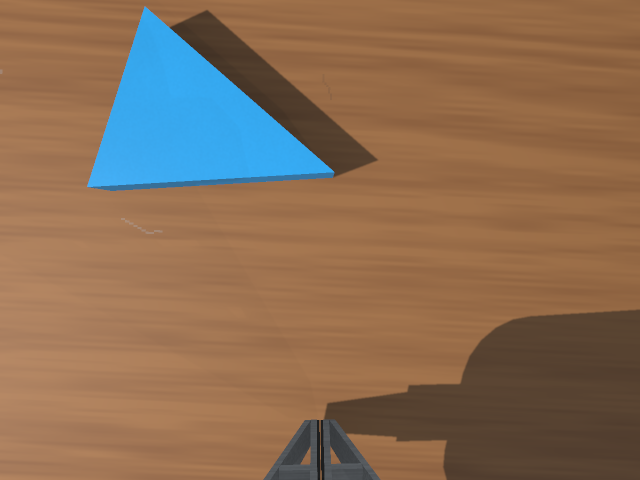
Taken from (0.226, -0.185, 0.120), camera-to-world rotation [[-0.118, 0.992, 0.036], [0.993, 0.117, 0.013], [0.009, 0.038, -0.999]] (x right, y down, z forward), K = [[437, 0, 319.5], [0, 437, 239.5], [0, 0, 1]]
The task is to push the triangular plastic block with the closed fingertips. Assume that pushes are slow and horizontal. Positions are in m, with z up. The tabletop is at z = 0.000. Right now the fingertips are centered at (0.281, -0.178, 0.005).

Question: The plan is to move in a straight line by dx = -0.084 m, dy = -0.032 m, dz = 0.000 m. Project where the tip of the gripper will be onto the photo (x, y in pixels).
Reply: (236, 99)

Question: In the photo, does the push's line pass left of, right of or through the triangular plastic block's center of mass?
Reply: Right of it

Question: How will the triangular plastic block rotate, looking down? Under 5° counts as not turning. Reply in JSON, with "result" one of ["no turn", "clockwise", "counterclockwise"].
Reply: {"result": "counterclockwise"}
